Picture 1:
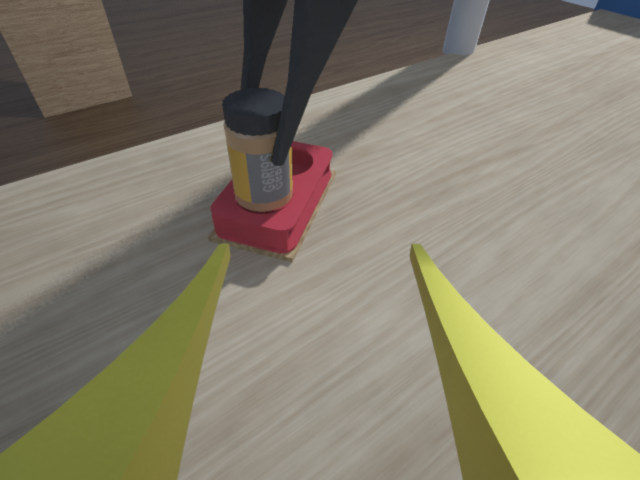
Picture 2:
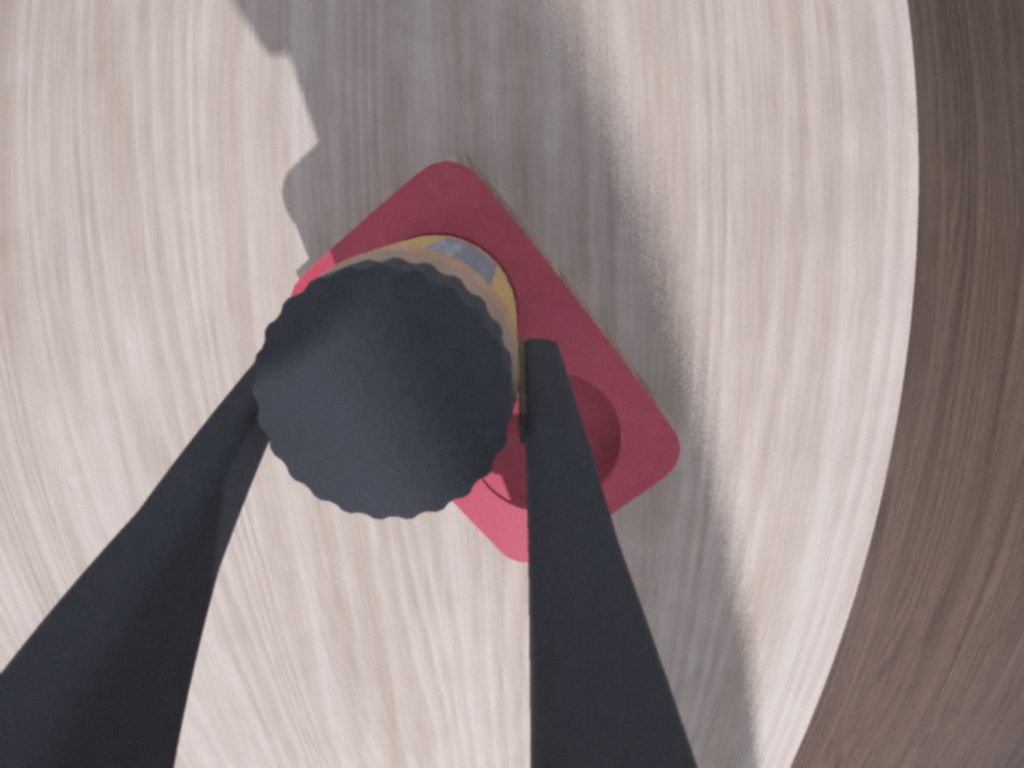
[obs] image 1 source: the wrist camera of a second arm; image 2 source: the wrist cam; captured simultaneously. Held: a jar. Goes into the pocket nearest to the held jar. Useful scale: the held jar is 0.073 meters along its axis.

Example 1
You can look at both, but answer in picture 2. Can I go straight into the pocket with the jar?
Yes. It's lined up and straight, so slide it straight in.
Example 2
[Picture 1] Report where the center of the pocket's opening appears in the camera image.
(264, 194)
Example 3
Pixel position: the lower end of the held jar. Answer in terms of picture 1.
(264, 194)
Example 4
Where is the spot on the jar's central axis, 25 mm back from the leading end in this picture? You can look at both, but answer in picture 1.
(261, 166)
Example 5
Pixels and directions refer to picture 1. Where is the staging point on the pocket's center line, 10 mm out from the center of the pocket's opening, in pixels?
(263, 184)
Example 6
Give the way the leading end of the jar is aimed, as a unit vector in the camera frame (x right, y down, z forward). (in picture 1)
[-0.03, 0.71, 0.71]
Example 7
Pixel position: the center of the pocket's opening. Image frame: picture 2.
(437, 314)
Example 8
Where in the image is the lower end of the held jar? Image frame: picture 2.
(436, 314)
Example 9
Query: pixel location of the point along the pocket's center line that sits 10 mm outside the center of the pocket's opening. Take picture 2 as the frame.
(432, 321)
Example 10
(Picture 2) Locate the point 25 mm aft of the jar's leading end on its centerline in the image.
(423, 333)
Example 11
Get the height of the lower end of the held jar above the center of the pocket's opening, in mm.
0.2
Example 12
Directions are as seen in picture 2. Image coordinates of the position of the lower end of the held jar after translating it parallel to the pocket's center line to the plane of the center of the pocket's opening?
(436, 313)
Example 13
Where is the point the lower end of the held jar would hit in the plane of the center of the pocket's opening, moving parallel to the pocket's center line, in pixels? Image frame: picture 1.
(264, 195)
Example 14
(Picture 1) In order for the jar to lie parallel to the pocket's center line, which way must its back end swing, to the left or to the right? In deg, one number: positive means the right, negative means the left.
0
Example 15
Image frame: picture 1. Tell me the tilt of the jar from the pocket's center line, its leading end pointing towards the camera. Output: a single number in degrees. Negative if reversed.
0
